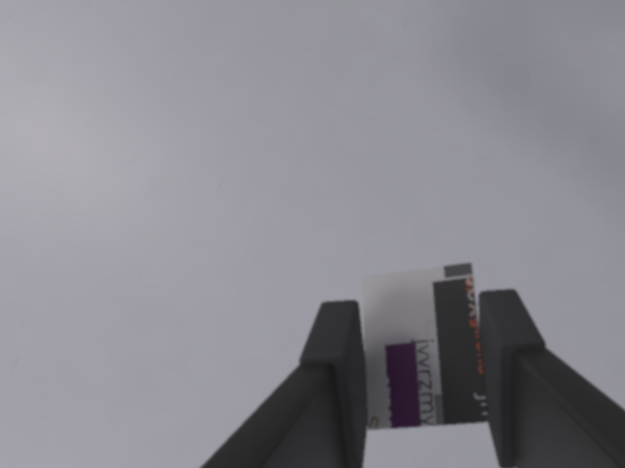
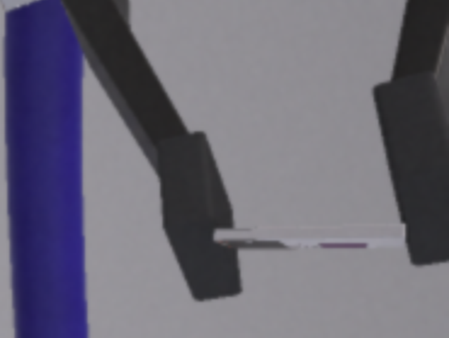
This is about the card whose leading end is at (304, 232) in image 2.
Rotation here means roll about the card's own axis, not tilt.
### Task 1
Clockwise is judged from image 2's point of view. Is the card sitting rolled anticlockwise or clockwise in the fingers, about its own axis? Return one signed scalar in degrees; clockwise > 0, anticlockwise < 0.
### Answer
12
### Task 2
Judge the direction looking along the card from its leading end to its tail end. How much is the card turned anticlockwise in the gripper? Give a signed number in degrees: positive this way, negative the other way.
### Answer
-12
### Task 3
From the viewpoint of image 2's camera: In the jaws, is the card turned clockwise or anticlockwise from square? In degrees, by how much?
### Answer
clockwise, 12 deg
